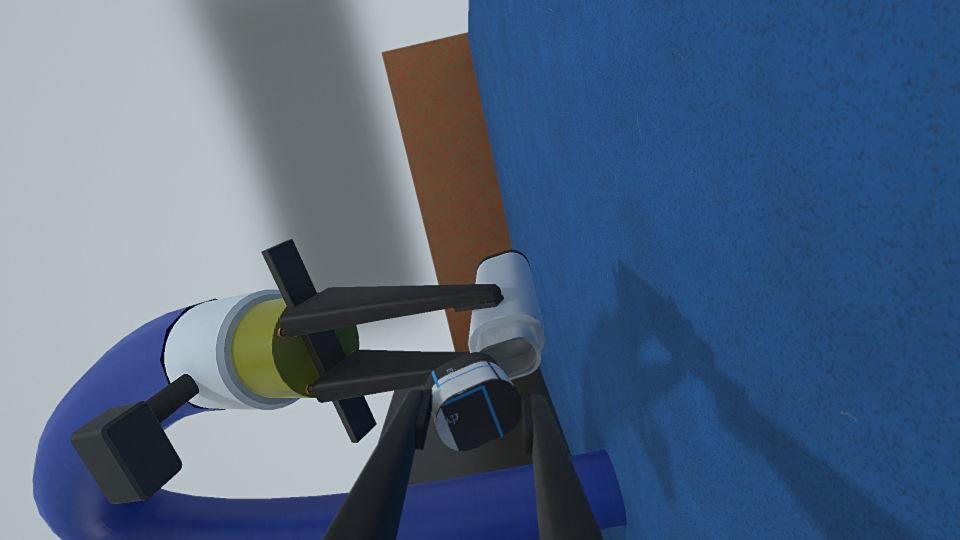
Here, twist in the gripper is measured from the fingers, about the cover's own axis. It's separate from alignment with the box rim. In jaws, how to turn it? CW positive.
+22°
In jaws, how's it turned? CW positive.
-22°
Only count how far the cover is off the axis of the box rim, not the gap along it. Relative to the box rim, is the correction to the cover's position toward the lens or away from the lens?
Toward the lens
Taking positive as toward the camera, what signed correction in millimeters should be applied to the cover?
+7.5 mm
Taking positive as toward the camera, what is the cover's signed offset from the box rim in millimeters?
-7.5 mm
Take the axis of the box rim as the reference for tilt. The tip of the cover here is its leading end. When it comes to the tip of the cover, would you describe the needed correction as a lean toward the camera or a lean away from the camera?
Toward
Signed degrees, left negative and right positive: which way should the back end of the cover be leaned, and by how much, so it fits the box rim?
-15°
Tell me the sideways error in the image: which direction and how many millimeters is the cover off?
Left, 15.6 mm
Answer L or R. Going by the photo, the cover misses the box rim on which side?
L
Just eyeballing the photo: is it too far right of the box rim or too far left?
It's too far left.
